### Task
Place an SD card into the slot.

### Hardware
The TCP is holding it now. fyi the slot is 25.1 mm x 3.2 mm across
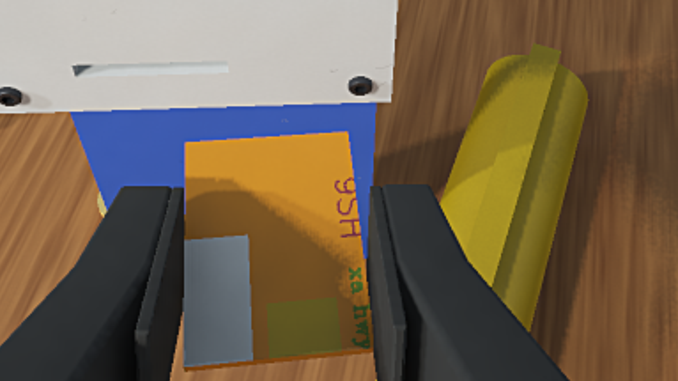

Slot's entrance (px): (151, 69)
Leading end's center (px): (267, 139)
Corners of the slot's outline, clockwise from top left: (71, 65), (227, 60), (228, 72), (75, 77)
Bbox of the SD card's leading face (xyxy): [185, 130, 347, 149]
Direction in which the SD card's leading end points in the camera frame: [-0.12, -0.75, 0.65]
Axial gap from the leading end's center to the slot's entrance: 16.9 mm
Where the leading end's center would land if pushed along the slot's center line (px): (270, 51)

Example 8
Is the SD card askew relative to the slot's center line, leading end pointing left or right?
Left

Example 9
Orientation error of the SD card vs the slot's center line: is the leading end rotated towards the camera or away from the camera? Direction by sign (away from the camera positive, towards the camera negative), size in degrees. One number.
-2

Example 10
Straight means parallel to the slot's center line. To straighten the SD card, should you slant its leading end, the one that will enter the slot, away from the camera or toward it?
away

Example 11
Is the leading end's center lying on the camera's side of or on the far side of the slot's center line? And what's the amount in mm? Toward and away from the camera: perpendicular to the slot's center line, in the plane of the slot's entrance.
Camera's side, 6.8 mm

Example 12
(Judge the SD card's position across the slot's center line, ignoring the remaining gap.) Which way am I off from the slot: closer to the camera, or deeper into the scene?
Closer to the camera.

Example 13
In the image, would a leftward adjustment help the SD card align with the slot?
Yes

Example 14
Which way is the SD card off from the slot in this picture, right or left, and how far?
Right, 18.9 mm

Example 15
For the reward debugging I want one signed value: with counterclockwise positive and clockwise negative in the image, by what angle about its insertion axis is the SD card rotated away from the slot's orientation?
-3°

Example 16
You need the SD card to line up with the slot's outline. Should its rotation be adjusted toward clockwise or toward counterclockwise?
It should be adjusted toward counterclockwise.
